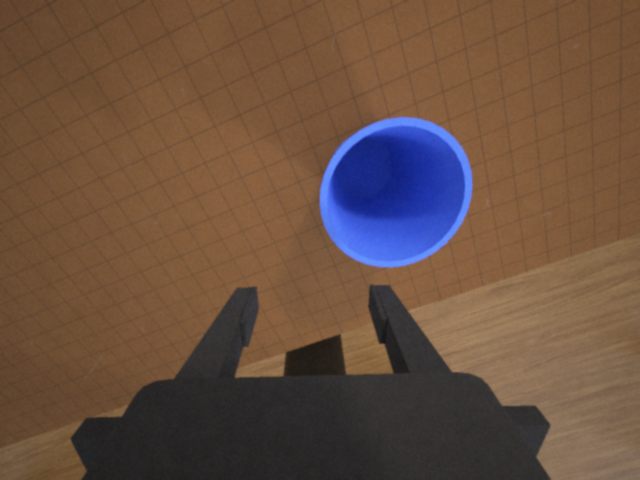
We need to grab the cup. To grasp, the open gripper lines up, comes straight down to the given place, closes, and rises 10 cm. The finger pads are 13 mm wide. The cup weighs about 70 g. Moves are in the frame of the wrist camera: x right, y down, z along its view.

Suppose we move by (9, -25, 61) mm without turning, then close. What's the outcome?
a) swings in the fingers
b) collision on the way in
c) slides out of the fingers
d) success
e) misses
b

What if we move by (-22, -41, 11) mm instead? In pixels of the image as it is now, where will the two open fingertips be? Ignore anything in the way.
(218, 213) and (321, 212)

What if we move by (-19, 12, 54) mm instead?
(246, 300) and (325, 298)

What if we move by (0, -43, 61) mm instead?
(277, 216) and (353, 216)

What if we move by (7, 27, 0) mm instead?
(272, 355) and (383, 353)

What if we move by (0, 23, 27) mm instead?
(268, 330) and (360, 328)

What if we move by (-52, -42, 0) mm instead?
(147, 208) and (259, 207)

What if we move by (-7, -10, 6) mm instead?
(246, 275) and (352, 273)

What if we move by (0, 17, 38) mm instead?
(271, 312) and (358, 310)
